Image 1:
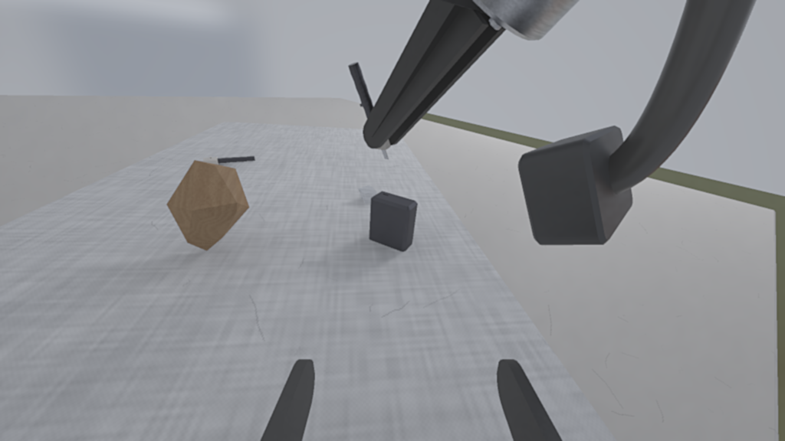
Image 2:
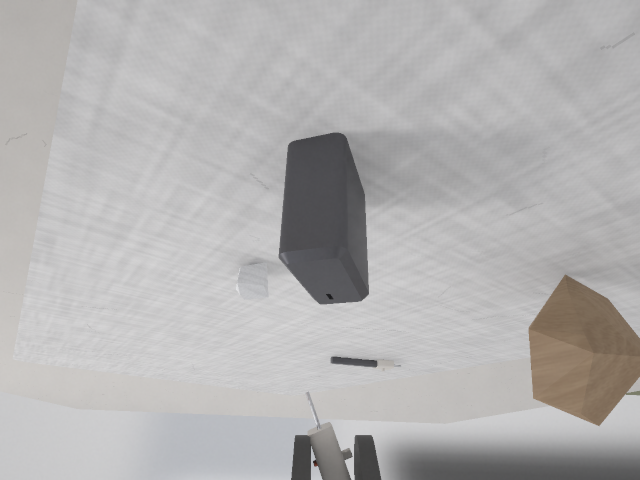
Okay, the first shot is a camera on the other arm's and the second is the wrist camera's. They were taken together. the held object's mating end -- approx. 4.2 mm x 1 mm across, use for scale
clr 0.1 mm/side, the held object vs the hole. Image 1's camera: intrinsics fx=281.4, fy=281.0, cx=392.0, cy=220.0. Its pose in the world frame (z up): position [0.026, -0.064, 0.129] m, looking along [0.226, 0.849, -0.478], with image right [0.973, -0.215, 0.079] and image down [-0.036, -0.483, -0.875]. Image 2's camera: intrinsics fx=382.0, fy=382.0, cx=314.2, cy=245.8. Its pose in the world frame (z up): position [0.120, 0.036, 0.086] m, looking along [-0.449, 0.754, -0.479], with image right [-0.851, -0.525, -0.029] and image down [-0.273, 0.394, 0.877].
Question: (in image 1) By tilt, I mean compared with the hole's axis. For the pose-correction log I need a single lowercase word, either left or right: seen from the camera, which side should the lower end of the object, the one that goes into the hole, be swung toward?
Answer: left

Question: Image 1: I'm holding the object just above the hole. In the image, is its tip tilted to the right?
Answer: Yes

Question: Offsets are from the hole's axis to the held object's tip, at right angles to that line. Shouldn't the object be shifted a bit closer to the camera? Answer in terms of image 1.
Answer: Yes

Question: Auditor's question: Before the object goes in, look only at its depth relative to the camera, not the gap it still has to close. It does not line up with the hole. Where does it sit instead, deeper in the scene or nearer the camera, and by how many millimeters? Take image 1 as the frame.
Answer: Deeper in the scene, 8.7 mm

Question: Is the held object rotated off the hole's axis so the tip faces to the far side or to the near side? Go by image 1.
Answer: far side

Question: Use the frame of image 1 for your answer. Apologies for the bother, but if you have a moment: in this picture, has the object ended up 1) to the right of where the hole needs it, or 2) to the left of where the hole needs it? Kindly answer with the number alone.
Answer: 2

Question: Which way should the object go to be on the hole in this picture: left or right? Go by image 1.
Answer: right

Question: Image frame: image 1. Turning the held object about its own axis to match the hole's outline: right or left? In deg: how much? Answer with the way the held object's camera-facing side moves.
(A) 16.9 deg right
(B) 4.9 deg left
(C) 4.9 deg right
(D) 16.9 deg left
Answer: A

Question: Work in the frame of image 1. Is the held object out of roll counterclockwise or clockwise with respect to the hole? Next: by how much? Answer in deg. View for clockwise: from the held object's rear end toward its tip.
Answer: clockwise, 16.9 deg
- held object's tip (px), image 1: (386, 158)
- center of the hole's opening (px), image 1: (385, 194)
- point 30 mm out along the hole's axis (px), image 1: (388, 152)
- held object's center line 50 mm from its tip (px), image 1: (360, 84)
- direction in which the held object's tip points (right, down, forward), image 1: [0.30, 0.75, 0.59]
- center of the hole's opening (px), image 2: (329, 296)
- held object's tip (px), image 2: (306, 392)
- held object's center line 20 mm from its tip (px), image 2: (335, 476)
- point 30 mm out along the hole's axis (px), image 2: (328, 419)
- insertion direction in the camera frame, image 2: [0.03, -0.88, 0.48]
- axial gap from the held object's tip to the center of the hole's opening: 23.3 mm
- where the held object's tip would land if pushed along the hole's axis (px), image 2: (310, 304)
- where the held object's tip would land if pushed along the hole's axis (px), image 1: (384, 189)

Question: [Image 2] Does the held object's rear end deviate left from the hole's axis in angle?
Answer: no

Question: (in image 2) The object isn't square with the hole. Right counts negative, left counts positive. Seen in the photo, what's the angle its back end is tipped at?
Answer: -22.1°

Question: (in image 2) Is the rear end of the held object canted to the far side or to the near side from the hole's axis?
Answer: far side
